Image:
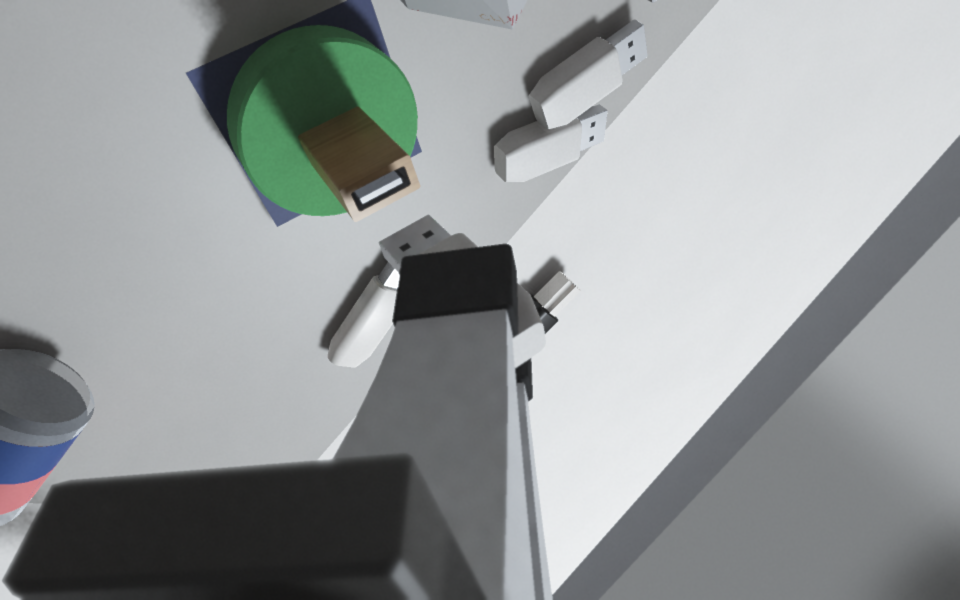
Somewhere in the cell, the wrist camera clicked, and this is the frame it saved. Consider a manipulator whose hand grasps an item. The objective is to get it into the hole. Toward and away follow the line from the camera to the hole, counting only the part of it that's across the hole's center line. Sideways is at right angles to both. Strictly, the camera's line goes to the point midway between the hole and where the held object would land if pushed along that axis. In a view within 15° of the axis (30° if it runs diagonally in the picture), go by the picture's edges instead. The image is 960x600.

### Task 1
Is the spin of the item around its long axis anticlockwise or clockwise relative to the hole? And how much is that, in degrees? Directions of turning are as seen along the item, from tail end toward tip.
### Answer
2 deg clockwise
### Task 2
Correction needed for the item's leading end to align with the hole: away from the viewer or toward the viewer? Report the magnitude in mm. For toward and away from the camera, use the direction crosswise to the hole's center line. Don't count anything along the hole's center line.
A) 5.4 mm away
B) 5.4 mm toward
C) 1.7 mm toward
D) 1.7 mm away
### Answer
B
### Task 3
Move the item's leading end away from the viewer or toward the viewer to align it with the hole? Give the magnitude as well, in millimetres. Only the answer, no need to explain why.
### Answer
5.4 mm toward
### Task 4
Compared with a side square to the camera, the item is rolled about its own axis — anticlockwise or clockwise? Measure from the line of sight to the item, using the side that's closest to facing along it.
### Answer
clockwise
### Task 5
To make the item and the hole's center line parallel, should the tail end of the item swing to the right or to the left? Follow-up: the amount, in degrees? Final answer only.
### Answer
3 deg left
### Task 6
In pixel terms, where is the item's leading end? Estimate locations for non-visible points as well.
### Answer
(406,235)
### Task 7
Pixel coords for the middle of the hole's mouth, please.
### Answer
(381,189)
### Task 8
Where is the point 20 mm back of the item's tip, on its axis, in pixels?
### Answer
(456,287)
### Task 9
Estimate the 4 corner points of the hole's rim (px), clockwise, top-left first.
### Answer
(350,193), (404,165), (411,184), (359,212)
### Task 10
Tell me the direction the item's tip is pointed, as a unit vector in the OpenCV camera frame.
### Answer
[-0.54, -0.54, 0.65]
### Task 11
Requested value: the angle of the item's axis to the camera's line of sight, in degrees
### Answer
41
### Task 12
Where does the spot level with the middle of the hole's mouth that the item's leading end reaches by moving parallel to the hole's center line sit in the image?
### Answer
(386,212)
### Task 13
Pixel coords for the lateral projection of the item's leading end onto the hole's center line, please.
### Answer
(401,211)
